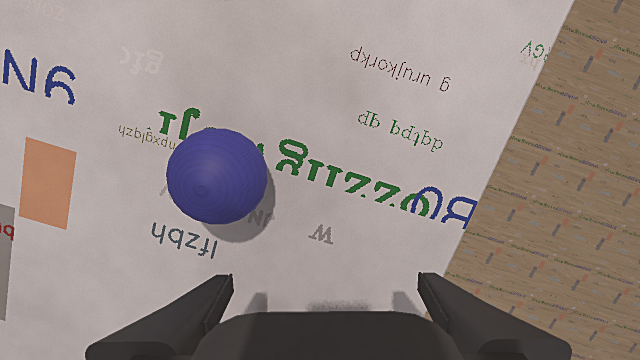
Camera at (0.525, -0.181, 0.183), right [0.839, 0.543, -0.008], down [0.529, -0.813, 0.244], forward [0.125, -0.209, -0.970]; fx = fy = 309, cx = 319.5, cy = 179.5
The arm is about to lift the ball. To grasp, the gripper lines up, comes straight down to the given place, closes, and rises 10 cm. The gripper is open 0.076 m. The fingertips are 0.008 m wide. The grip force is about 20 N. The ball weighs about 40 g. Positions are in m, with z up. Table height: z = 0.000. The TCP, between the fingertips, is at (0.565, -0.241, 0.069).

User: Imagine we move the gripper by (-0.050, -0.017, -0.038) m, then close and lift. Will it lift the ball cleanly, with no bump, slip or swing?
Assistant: No

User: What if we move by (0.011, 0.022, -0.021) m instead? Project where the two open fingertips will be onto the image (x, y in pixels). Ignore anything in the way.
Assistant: (288, 233) and (451, 231)

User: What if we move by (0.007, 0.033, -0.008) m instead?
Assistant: (291, 220) and (473, 218)
